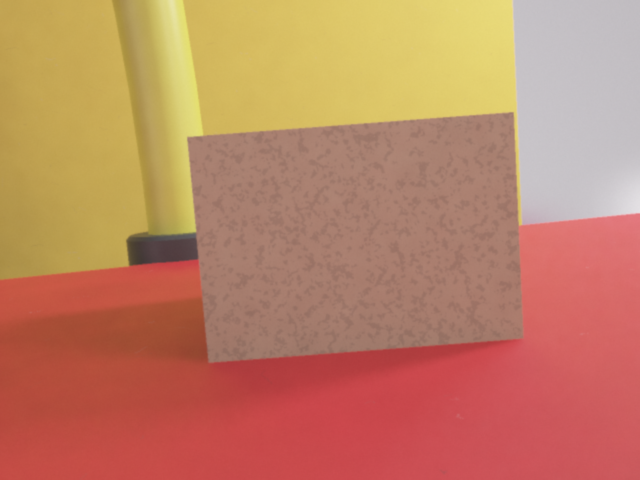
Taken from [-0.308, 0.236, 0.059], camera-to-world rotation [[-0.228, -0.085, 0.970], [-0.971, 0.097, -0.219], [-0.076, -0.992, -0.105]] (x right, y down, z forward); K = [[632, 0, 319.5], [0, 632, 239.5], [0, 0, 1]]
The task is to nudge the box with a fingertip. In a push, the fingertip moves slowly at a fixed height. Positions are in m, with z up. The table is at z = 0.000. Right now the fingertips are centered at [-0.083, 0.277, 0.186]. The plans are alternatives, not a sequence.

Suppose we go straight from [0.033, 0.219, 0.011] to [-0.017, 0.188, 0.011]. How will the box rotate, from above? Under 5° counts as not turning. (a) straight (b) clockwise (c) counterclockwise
b

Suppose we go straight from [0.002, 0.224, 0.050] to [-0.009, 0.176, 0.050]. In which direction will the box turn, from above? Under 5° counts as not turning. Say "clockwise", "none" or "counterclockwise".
clockwise

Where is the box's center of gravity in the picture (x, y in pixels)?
[347, 223]
